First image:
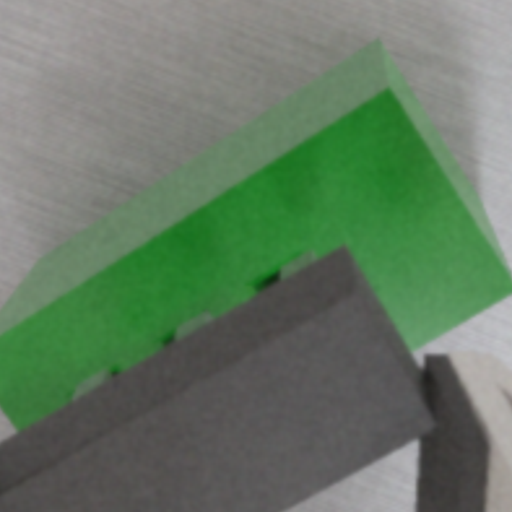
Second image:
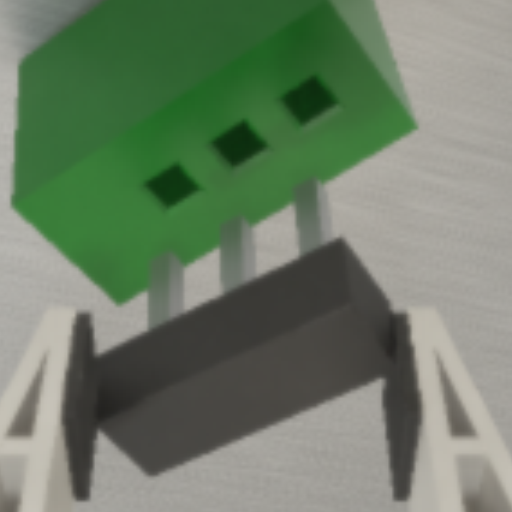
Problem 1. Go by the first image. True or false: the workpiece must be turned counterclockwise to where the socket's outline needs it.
True

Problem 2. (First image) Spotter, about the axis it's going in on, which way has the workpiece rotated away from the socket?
Clockwise

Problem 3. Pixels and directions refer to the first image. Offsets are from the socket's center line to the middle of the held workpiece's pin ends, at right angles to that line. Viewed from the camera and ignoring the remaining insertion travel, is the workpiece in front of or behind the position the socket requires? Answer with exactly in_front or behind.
in_front

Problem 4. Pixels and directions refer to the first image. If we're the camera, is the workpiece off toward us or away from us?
toward us

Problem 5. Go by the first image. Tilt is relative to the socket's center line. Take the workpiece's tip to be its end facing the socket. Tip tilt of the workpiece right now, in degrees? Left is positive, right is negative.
+4°

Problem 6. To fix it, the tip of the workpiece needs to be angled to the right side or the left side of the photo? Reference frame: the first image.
It needs to be angled to the right side.

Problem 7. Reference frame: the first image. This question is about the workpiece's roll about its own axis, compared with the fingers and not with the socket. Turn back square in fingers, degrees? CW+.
+32°

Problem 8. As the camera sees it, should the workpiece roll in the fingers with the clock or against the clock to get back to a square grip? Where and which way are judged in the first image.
with the clock
